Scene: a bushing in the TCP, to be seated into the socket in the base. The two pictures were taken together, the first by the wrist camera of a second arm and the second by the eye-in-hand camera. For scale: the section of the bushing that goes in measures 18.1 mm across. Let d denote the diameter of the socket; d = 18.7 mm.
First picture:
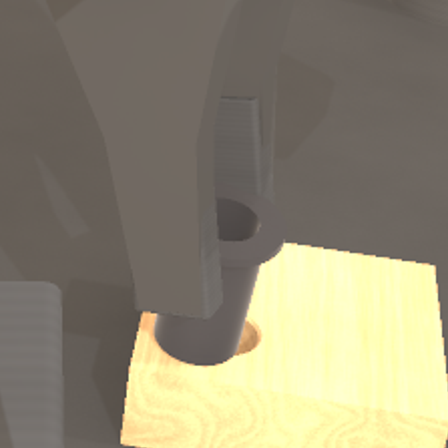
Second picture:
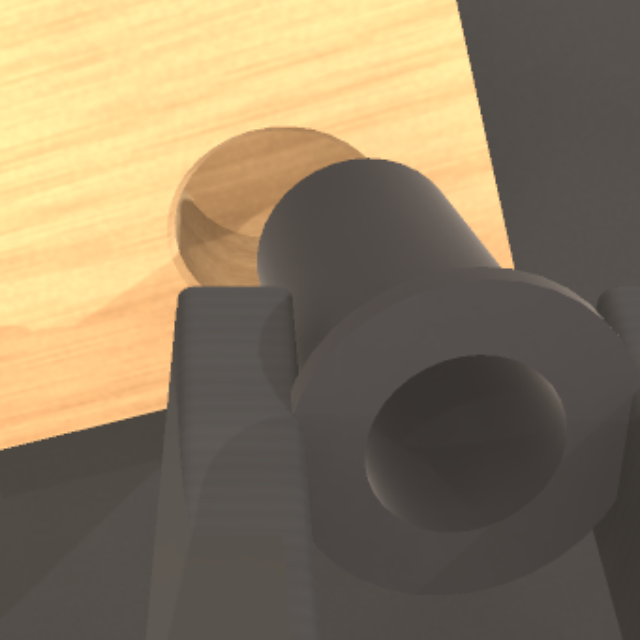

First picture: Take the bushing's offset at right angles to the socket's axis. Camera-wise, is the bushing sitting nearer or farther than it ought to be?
nearer
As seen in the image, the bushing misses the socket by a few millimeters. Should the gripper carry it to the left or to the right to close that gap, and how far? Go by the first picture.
To the right, 4 mm
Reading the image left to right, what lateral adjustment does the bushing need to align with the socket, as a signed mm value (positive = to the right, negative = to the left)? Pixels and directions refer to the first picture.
+4 mm
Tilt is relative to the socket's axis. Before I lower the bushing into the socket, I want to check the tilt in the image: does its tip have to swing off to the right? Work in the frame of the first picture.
Yes
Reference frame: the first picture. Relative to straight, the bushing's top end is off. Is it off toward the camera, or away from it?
toward
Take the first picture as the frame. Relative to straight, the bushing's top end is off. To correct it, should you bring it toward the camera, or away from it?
away
